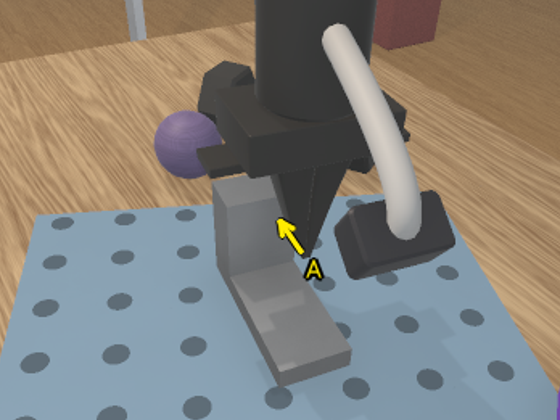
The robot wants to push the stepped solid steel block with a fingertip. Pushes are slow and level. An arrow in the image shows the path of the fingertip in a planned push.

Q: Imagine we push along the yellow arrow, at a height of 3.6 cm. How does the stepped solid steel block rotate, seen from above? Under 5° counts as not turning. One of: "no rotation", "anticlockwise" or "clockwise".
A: anticlockwise
